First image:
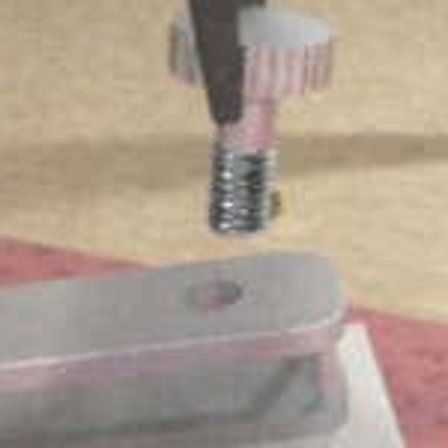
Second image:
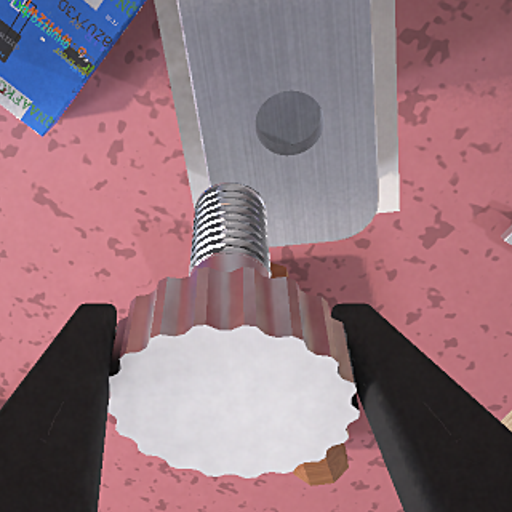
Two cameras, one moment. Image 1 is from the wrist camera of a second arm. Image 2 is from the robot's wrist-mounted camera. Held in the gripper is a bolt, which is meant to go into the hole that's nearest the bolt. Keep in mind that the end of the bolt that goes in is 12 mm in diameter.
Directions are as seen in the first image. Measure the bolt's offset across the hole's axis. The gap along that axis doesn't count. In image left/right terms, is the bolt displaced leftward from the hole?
No
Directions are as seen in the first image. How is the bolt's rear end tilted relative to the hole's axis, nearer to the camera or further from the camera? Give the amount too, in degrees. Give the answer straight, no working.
1° further
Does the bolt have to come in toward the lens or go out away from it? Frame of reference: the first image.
out
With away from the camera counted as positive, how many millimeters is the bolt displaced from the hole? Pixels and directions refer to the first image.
-11.1 mm
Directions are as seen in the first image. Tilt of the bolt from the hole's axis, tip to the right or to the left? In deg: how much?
10° left
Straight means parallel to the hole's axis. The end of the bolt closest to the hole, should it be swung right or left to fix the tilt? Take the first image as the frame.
It should be swung right.
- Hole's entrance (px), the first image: x=211, y=295
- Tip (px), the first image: x=236, y=225
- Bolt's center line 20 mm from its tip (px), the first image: x=245, y=125
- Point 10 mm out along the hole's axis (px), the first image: x=206, y=252
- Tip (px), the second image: x=230, y=210
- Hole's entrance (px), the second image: x=289, y=124
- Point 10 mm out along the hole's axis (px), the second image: x=291, y=142
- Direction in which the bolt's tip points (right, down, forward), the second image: [0.10, -0.61, 0.78]
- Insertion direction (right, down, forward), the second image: [0.15, -0.47, 0.87]
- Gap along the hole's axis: 20.8 mm
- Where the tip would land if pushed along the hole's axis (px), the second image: x=234, y=163
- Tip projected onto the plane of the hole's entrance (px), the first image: x=246, y=319
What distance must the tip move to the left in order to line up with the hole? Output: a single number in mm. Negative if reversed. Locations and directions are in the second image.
-10.4
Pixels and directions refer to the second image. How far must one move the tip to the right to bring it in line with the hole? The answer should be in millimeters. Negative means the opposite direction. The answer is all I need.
10.4
